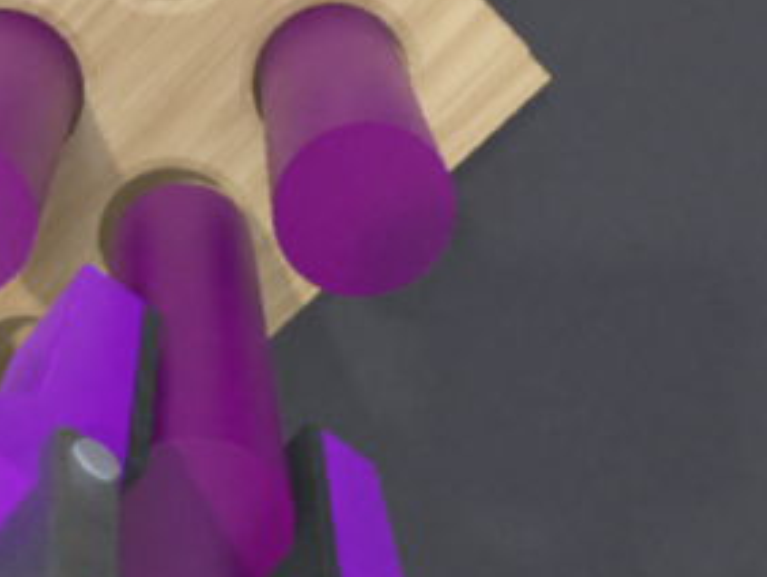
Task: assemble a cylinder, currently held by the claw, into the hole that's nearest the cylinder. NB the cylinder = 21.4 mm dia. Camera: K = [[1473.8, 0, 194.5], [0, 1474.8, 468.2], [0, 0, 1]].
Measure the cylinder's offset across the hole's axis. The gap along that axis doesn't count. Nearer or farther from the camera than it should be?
nearer
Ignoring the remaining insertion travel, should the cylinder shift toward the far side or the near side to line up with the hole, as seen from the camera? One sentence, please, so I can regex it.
It should shift toward the far side.
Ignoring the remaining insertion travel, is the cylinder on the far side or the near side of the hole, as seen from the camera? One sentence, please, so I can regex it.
It is on the near side.
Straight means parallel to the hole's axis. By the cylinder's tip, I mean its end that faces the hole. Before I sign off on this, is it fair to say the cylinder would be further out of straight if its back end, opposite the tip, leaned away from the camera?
Yes
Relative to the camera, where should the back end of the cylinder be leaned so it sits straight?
Toward the camera
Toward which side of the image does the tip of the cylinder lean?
Left
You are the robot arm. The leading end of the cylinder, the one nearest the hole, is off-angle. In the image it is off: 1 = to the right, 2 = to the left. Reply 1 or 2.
2
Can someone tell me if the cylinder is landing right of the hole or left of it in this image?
It's landing right of it.
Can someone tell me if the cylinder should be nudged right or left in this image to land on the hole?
It should be nudged left.
